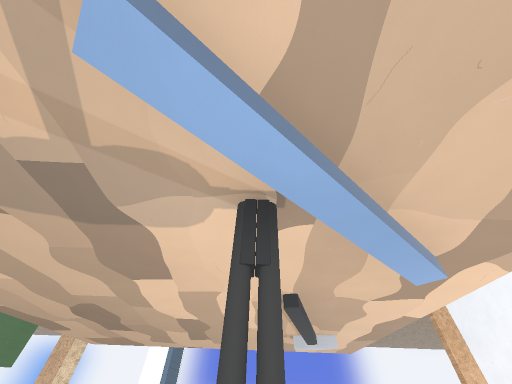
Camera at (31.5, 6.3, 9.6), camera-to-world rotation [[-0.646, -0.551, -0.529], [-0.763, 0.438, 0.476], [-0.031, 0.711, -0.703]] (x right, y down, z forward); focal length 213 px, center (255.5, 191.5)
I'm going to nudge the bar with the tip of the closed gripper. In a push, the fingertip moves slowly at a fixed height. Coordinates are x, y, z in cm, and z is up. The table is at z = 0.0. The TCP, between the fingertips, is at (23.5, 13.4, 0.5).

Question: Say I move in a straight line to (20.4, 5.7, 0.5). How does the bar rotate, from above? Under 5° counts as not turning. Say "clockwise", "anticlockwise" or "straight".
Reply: clockwise

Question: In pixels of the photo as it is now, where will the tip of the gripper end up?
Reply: (397, 180)

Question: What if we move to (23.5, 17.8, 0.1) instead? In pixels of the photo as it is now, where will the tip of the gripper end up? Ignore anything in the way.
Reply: (213, 226)
